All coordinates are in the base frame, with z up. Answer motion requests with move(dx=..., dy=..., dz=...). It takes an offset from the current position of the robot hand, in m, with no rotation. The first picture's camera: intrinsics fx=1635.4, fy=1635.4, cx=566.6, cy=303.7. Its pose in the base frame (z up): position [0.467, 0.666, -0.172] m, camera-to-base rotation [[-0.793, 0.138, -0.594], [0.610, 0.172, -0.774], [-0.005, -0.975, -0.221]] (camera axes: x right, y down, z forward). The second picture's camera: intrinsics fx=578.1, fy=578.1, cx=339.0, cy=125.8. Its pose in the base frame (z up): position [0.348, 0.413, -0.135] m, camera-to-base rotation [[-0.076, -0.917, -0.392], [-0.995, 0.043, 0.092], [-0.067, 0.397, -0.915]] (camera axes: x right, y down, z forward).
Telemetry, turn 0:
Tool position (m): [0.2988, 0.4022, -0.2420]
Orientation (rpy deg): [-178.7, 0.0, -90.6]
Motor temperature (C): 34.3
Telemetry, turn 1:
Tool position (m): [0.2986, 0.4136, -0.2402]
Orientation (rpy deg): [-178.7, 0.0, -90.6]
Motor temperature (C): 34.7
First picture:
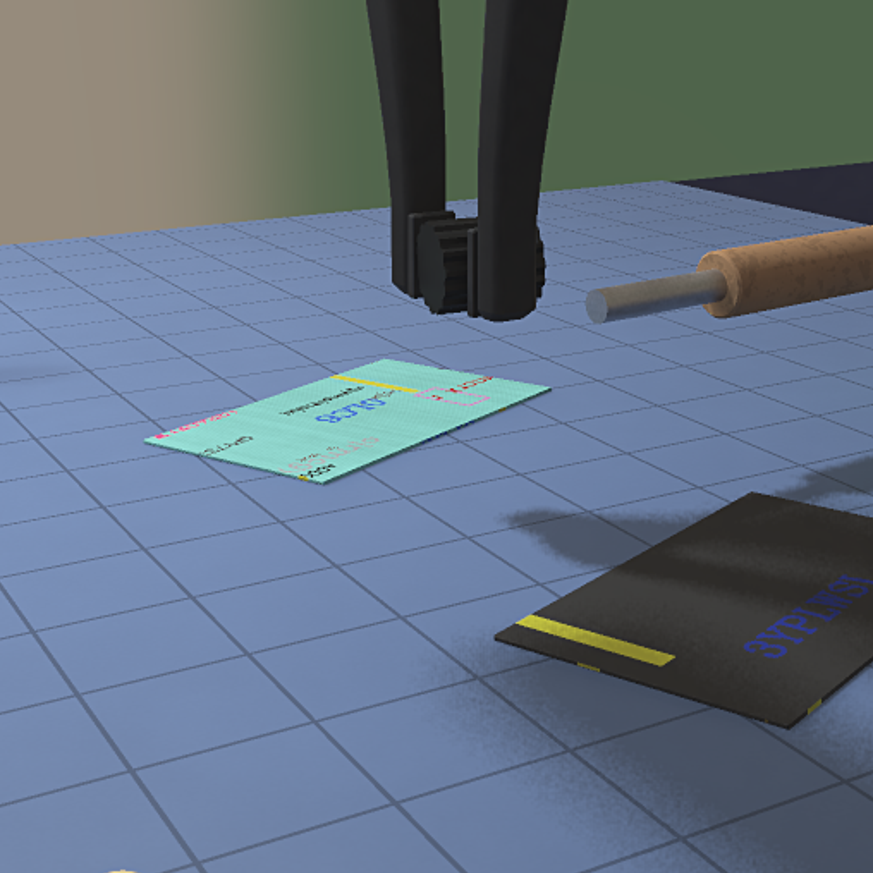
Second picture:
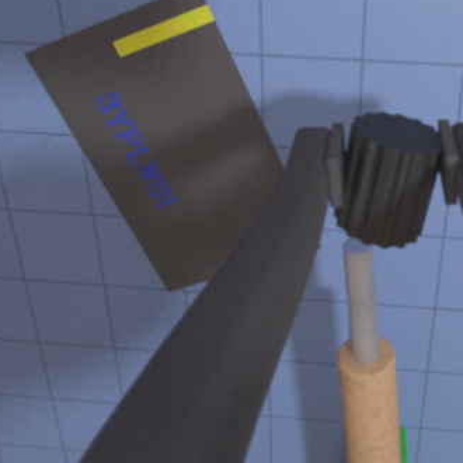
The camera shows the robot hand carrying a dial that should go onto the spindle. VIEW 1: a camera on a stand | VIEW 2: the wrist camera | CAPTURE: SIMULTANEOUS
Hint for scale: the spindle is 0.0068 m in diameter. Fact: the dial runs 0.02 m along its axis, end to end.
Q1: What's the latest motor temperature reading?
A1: 34.7 C
